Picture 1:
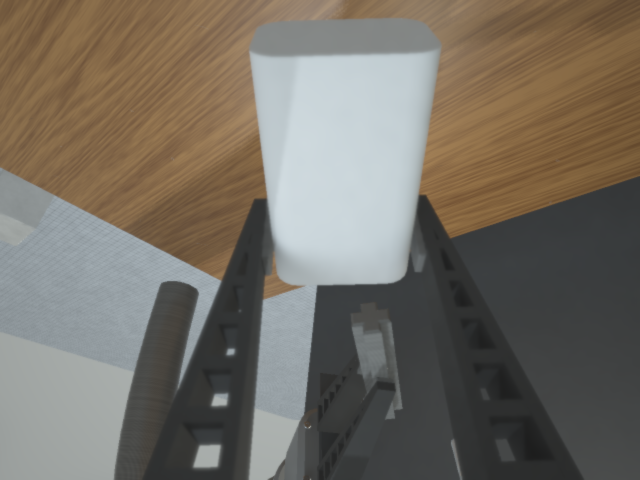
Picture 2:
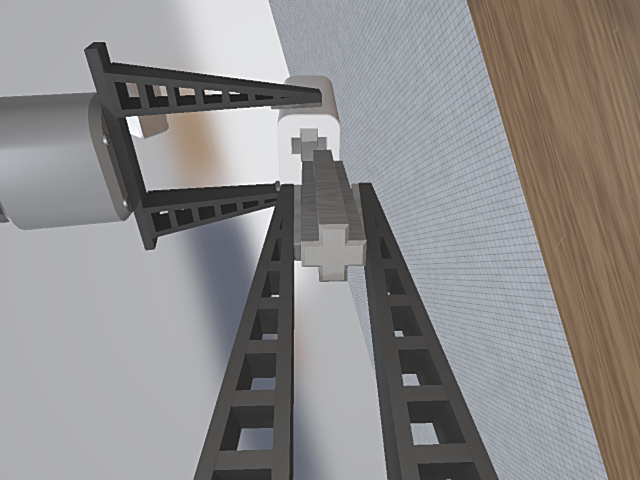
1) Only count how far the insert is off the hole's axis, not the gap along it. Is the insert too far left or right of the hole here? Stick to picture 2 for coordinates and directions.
right
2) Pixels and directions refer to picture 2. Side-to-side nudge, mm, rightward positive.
-5.3 mm
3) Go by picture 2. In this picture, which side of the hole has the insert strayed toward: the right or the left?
It has strayed toward the right.
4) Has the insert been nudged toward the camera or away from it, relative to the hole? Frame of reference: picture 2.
Toward it
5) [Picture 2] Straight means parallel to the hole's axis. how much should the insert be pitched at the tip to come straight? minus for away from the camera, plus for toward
+10°
